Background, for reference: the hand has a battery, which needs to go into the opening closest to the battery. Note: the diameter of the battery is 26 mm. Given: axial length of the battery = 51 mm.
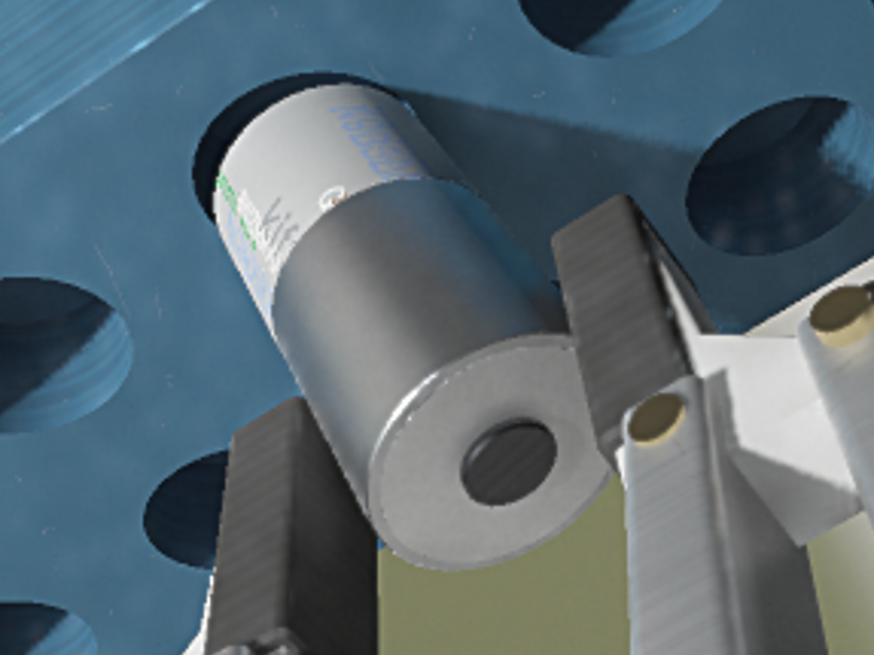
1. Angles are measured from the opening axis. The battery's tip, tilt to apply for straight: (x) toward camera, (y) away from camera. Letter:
x

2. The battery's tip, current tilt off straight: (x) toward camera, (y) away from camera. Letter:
y

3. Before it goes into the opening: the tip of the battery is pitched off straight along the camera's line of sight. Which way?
Away from the lens

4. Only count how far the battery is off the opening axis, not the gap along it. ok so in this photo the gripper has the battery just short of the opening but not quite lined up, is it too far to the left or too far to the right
too far to the right

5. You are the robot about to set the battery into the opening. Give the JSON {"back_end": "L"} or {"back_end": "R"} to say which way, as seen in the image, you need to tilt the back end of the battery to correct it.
{"back_end": "L"}

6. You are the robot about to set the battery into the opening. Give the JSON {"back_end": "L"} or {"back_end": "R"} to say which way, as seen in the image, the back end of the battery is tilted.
{"back_end": "R"}

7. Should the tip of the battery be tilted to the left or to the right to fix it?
The tip should be tilted to the right.
